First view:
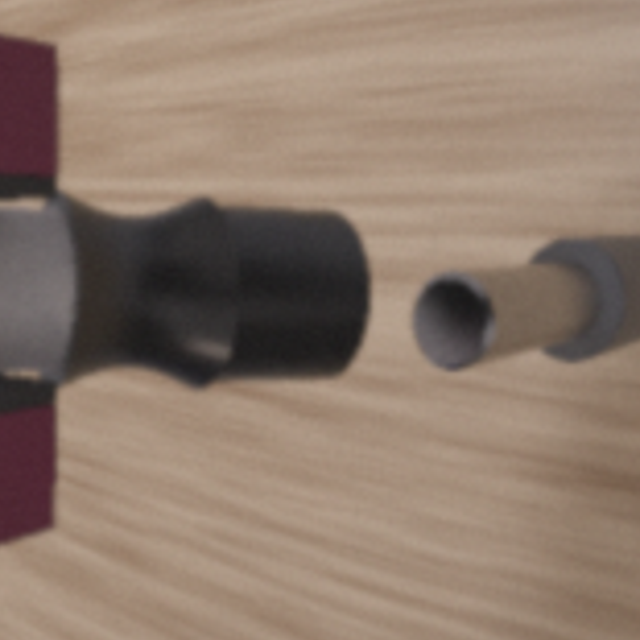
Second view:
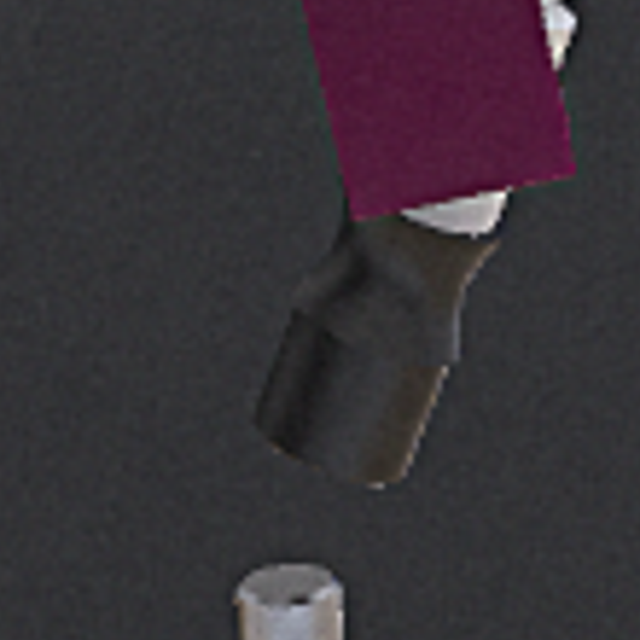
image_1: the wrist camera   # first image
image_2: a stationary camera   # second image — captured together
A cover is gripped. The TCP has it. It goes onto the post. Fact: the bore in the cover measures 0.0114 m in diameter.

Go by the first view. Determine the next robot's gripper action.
Tilt the cover's rear end 6 deg toward the bottom of the picture and 24 deg toward the viewer, pivoting on its leading end. Move the cover 4.2 mm toward the bottom of the picture and 4.7 mm toward the viewer. Then guide it straight on.
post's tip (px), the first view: (449, 321)
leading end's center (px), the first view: (328, 294)
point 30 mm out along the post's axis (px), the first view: (279, 348)
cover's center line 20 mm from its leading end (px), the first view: (134, 292)
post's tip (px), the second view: (287, 581)
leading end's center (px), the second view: (328, 445)
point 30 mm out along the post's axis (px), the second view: (265, 300)
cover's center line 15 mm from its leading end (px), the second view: (381, 313)
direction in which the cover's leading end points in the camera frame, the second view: [-0.38, 0.84, 0.38]
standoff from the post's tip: 15.6 mm
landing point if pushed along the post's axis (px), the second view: (339, 590)
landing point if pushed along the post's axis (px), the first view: (408, 287)
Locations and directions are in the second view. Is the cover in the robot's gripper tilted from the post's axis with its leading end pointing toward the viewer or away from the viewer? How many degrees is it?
3 deg away
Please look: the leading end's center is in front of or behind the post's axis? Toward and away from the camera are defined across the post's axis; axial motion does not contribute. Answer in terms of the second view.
in front
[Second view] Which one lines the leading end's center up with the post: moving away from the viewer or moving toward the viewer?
away
